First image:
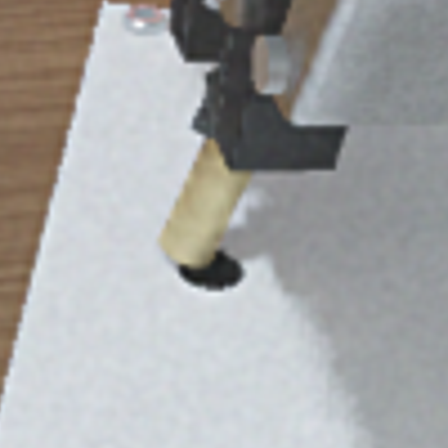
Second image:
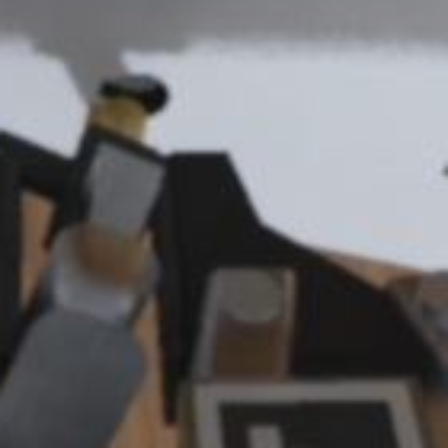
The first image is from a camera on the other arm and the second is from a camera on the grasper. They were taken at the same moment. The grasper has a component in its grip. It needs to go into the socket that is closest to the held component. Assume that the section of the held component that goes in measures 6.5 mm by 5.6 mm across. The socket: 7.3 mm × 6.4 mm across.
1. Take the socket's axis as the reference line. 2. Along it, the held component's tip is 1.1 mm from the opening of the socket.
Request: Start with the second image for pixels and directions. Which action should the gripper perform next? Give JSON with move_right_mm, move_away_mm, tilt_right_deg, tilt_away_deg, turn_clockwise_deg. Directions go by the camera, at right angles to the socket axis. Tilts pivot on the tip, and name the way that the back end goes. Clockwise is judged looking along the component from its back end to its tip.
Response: {"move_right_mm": 1.9, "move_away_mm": -2.4, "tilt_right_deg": 5, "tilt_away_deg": 20, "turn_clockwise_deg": -5}
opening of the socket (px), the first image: (211, 271)
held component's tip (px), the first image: (183, 252)
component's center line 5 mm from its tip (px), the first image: (203, 208)
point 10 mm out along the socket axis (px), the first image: (221, 182)
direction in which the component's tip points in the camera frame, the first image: [-0.39, 0.85, 0.36]
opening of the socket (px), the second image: (138, 96)
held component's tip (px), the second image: (121, 120)
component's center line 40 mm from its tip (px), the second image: (75, 334)
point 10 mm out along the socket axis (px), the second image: (139, 166)
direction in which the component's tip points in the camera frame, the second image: [0.13, -0.36, 0.92]
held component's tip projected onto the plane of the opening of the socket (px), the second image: (121, 113)
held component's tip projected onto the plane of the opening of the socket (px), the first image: (182, 261)
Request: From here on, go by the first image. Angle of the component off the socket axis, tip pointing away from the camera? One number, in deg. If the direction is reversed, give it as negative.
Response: -11
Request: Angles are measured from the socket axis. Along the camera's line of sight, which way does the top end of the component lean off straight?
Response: Away from the camera
